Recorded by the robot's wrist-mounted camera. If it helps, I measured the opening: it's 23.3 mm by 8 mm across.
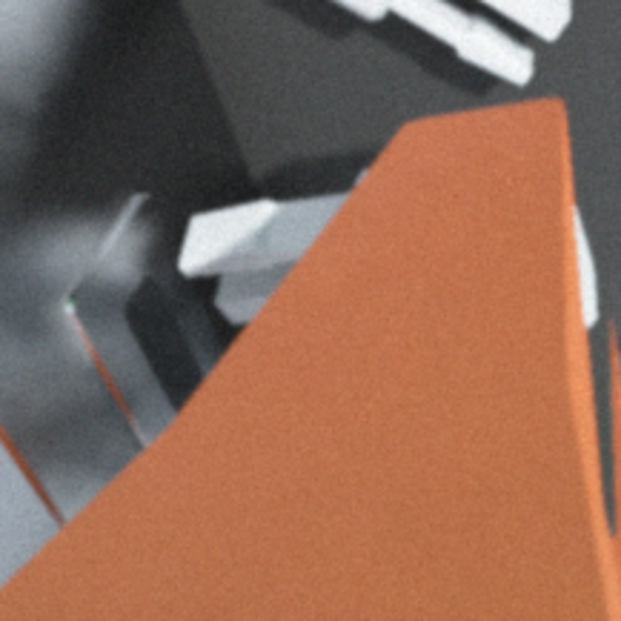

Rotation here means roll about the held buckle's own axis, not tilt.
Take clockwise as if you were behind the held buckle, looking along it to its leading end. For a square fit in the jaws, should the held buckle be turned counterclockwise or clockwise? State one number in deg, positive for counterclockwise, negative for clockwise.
-16

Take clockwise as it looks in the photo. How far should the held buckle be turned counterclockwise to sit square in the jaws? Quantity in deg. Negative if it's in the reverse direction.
-16

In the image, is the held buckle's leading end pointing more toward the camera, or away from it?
Away

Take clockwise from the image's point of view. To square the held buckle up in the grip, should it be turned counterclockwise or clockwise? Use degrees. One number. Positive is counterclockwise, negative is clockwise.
-16
